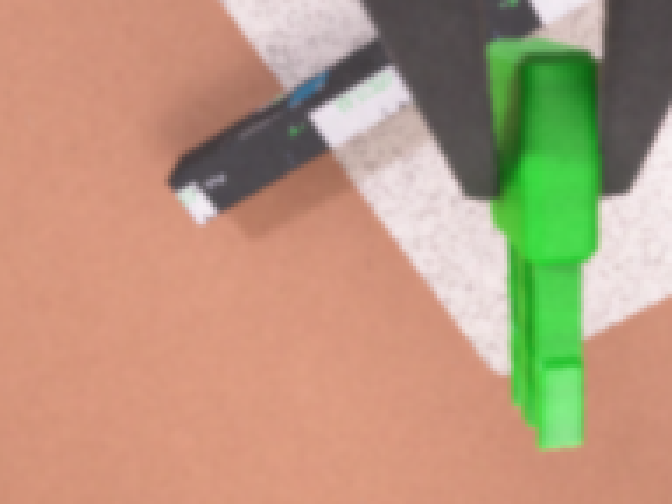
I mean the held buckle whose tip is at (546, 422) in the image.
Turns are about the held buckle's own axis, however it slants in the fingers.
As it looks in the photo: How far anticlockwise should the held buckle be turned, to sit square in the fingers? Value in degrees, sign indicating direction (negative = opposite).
-13
